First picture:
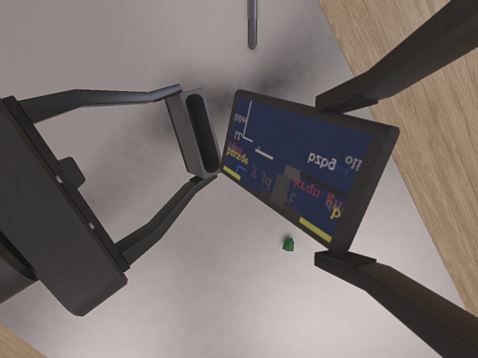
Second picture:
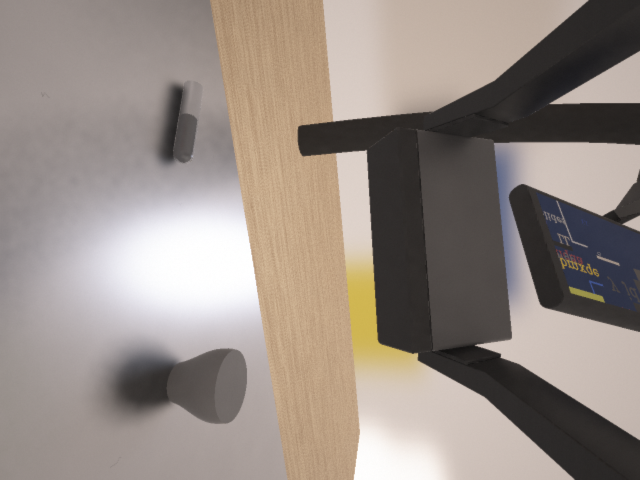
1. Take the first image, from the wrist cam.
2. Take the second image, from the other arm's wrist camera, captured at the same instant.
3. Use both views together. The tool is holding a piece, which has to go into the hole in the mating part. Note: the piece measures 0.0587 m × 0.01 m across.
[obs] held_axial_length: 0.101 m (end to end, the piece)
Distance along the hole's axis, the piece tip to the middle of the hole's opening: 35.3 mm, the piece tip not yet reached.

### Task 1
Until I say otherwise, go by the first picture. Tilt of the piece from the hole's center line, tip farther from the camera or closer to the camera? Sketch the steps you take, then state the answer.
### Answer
Tip at (232, 133)
50 mm back along its center line: (282, 157)
If it were straight, that would be at (280, 135)
The difference has a component of 5.8 px farther from the camera
At about 1.42 px/mm, that's 5.8 / 1.42 = 4.1 mm
Its back end leans asin(4.1 / 50) = 5° that way, so its tip points closer to the camera
=> Closer

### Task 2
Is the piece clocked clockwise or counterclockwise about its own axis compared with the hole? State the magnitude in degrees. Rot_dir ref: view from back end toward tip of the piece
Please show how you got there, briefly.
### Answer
Across its tip, its midline runs from (224, 172) to (241, 89)
Matched to the hole, that would run from (236, 170) to (227, 89)
So it's rolled about 21° clockwise
=> Clockwise, 21°

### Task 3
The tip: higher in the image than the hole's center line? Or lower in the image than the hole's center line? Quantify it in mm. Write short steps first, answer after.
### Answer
Tip at (232, 133), hole at (203, 135)
Gap along the axis ≈ 35.3 mm
Pushed straight in, it lands at (210, 132)
Its miss has a component of 3.1 px up in the image
Scale that way ≈ 1.27 px/mm
Offset = 3.1 / 1.27 = 2.4 mm
=> Higher, 2.4 mm

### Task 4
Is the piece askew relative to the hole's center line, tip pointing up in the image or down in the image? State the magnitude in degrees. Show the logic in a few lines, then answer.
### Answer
Tip at (232, 133)
50 mm back along its center line: (282, 157)
If it were straight, that would be at (280, 135)
The difference has a component of 21.6 px down in the image
At about 1.87 px/mm, that's 21.6 / 1.87 = 11.6 mm
Its back end leans asin(11.6 / 50) = 13° that way, so its tip points up in the image
=> Up, 13°

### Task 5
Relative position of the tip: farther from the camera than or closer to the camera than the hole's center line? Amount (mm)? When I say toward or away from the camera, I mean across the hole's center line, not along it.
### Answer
Farther, 5.6 mm

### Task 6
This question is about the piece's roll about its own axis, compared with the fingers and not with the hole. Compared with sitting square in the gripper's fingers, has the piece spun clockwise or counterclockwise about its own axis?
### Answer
Counterclockwise
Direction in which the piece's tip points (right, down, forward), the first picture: [-0.56, -0.40, 0.73]
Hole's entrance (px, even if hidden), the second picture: (479, 240)
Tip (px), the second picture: (532, 240)
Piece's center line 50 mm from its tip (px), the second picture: (608, 266)
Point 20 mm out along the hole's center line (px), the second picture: (519, 240)
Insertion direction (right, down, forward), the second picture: [-0.93, 0.01, -0.36]
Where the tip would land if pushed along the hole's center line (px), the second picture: (467, 241)

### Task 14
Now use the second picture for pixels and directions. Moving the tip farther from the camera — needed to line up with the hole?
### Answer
No

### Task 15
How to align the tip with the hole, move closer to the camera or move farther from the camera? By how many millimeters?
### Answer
Closer, 6.1 mm
